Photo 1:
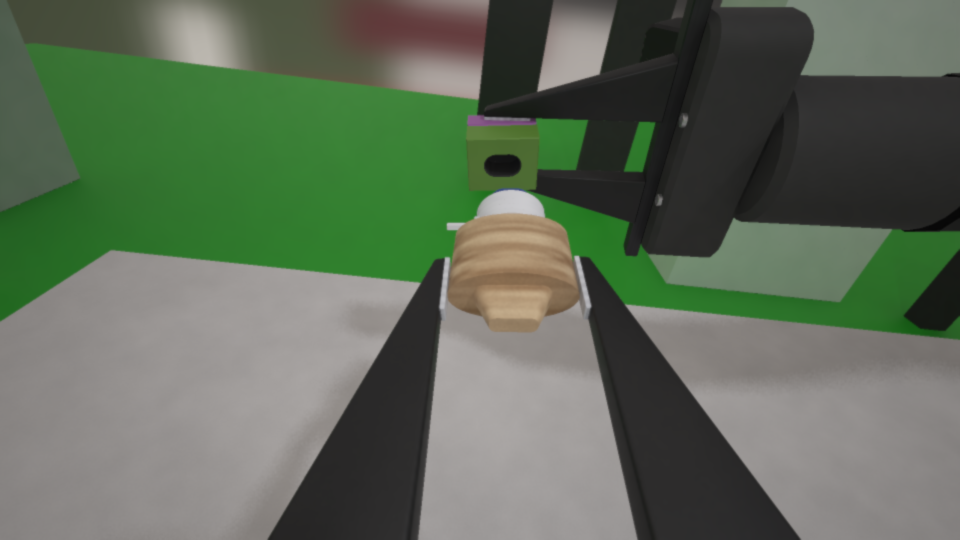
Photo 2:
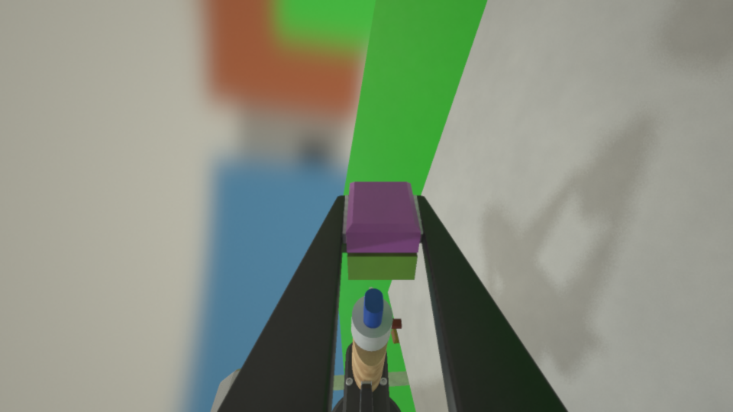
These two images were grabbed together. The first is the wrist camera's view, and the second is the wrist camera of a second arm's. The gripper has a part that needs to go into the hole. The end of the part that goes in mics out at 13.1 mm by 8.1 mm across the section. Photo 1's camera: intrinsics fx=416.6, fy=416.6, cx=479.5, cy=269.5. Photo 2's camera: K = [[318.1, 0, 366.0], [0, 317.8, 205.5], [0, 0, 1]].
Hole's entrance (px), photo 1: (502, 165)
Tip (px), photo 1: (510, 198)
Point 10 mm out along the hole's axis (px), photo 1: (503, 178)
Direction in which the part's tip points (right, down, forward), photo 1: [0.04, -0.64, 0.77]
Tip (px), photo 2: (374, 300)
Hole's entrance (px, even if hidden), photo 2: (380, 252)
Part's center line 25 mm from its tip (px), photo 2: (370, 332)
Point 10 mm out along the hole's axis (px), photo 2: (379, 270)
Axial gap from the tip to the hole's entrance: 2.64 cm
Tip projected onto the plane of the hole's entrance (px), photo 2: (375, 255)
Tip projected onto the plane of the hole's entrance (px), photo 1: (507, 161)
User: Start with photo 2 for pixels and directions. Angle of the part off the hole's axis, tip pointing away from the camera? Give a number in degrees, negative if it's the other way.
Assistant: -1
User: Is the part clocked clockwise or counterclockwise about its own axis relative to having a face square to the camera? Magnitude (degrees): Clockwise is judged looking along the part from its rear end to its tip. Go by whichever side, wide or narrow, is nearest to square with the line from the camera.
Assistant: 6 degrees clockwise
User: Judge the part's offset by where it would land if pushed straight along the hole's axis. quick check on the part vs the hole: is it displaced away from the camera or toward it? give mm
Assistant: toward the camera, 2.0 mm
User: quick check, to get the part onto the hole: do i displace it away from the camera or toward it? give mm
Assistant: away from the camera, 2.0 mm
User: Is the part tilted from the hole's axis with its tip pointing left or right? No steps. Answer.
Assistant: Right
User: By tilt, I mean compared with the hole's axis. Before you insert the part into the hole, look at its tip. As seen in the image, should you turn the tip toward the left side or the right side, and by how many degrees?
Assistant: The left side, 3 degrees
